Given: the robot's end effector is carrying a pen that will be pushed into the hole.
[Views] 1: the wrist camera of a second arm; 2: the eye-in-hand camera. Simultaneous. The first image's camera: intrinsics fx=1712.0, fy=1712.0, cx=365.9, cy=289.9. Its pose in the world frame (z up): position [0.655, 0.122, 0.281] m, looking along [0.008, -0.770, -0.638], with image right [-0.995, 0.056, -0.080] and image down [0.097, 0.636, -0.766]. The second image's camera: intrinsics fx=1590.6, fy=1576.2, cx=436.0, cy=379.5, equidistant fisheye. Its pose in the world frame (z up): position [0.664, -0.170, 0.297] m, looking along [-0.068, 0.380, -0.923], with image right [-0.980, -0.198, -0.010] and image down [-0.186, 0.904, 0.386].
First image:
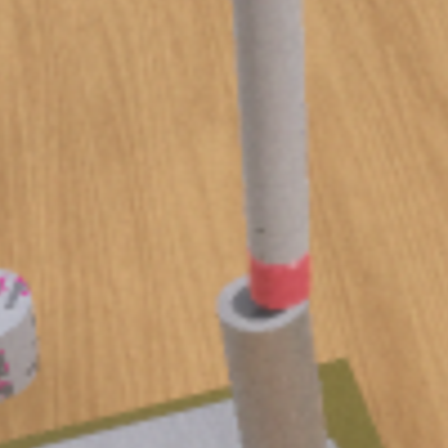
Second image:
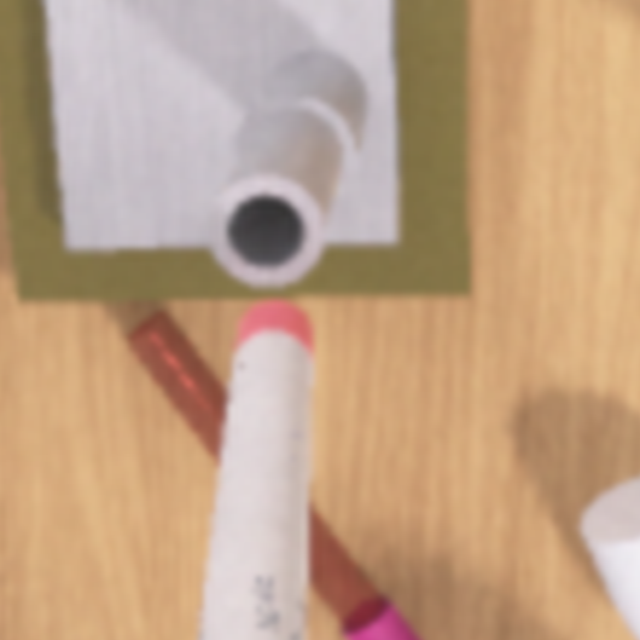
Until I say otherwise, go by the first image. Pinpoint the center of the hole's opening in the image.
(262, 300)
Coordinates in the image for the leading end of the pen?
(280, 292)
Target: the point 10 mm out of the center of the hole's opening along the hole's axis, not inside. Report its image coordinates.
(254, 254)
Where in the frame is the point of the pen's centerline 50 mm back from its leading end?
(268, 35)
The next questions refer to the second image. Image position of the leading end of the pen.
(276, 332)
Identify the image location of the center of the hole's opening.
(266, 231)
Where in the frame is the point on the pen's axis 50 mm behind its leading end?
(259, 537)
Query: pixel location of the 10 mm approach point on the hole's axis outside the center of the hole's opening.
(257, 254)
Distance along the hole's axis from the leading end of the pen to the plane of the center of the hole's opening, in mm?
10 mm
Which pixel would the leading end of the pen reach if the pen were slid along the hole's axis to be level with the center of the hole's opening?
(283, 306)
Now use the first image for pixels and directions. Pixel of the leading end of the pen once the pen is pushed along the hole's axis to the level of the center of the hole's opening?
(287, 337)
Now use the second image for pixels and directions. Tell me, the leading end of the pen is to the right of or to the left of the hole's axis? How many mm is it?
right, 5 mm
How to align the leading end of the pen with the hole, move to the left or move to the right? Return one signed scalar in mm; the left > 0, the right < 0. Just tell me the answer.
5
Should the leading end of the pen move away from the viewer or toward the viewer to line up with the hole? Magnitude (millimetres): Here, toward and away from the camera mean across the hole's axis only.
toward, 10 mm
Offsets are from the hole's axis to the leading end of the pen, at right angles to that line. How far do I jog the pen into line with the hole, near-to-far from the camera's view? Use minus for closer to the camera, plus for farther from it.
-10 mm
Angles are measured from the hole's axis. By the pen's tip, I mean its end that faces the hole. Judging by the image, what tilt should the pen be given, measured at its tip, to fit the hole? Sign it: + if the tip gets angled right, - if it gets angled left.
4.8°
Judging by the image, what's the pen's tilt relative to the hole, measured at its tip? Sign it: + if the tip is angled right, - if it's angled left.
-4.8°
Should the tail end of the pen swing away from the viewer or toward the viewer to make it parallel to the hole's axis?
toward
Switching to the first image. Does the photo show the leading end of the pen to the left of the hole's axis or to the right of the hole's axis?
right
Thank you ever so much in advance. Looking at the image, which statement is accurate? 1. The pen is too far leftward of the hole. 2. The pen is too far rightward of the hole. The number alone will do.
2
